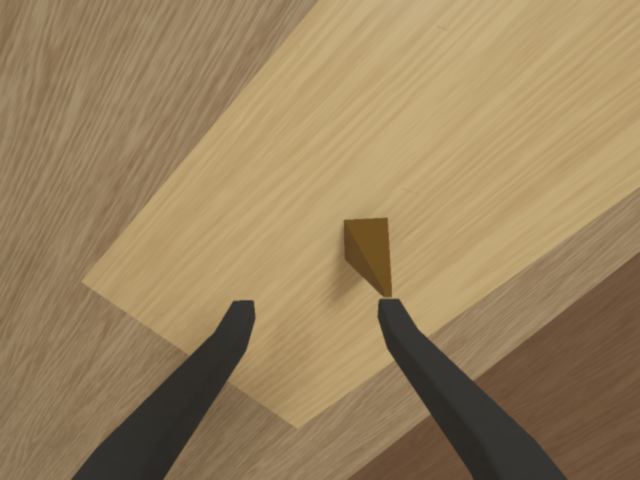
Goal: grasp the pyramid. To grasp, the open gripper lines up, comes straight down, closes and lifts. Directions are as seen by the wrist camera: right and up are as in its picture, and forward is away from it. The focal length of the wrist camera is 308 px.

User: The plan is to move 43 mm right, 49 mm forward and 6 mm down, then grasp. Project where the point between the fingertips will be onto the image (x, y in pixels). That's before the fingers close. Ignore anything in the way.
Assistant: (387, 301)

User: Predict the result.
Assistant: The fingers miss it, and close on air.

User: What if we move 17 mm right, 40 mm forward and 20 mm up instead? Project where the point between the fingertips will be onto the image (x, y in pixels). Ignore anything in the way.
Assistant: (346, 259)

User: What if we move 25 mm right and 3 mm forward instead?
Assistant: (371, 308)

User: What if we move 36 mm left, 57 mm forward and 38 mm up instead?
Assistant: (260, 229)

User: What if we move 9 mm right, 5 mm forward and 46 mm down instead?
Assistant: (335, 405)
